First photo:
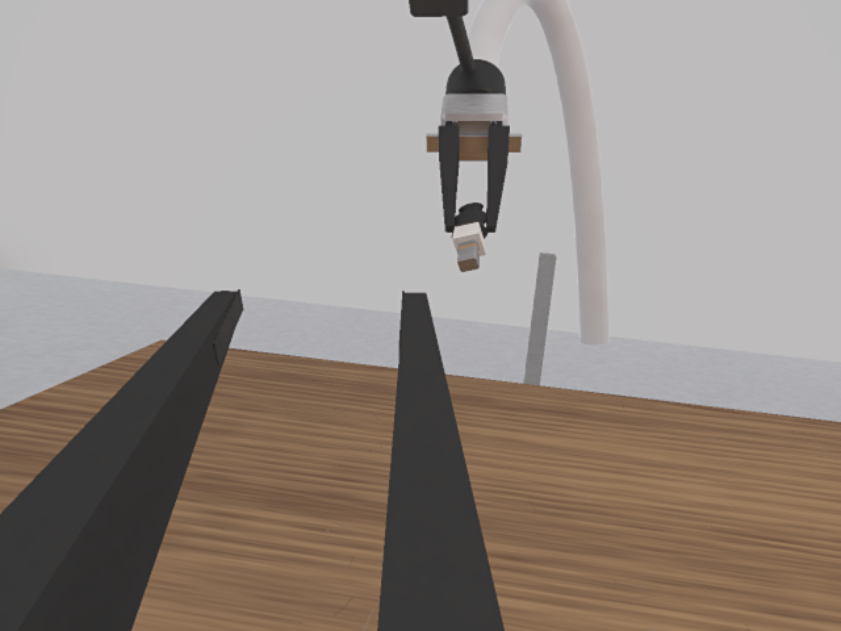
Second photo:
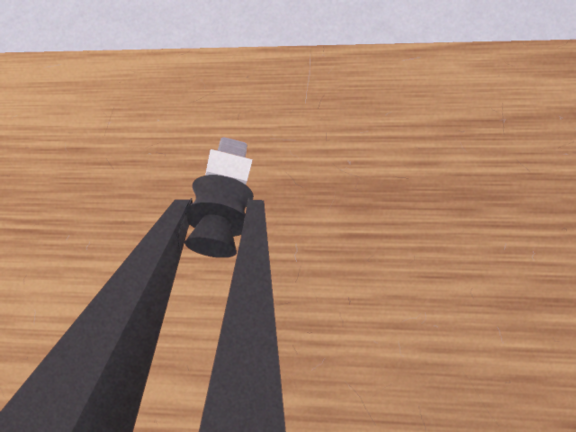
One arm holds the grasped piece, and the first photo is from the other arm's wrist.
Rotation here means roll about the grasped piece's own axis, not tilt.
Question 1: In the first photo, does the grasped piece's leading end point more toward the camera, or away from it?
Toward
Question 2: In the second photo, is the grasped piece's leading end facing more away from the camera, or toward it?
Away
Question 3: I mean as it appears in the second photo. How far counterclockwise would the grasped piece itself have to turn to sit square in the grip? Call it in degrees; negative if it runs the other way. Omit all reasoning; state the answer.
+16
